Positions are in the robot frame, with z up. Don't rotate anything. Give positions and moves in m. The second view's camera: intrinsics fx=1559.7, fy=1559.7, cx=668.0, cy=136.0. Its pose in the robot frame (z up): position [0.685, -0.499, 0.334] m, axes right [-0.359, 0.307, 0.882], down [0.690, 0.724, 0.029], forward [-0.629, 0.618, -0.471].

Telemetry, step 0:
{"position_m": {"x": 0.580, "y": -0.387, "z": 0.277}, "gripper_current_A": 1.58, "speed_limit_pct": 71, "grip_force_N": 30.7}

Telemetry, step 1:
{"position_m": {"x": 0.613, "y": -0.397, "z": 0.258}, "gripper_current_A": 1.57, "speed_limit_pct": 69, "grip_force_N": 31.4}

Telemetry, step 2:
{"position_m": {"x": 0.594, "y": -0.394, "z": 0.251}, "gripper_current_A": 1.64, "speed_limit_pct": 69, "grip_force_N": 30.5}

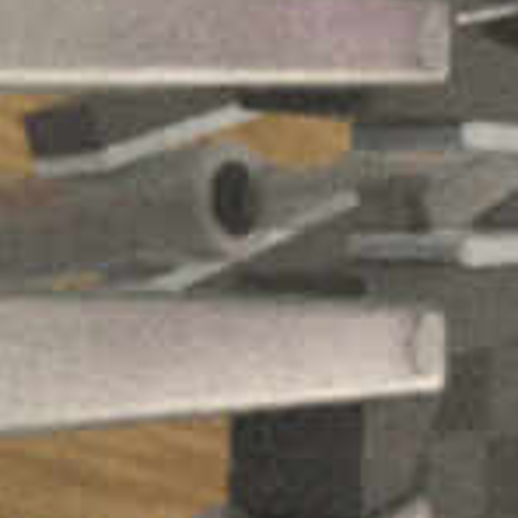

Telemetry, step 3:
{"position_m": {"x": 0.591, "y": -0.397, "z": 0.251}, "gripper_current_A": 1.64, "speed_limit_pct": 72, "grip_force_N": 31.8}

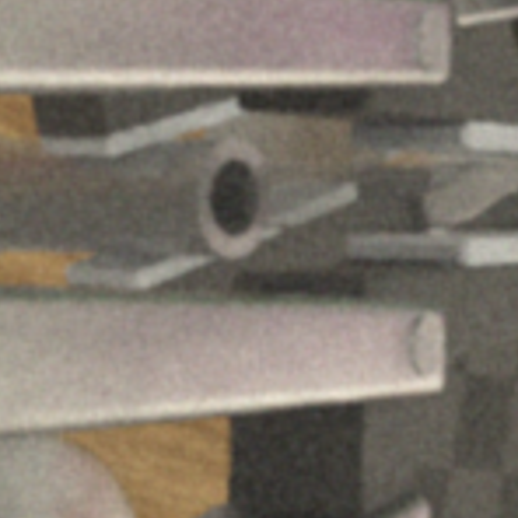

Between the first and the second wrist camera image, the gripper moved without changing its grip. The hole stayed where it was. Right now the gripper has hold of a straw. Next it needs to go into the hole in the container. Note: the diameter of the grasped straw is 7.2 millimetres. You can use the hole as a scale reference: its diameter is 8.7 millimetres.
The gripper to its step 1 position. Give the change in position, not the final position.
{"x": 0.022, "y": 0.000, "z": 0.007}
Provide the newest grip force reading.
31.8 N
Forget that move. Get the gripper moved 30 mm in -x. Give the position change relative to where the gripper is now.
{"x": -0.030, "y": 0.000, "z": 0.000}
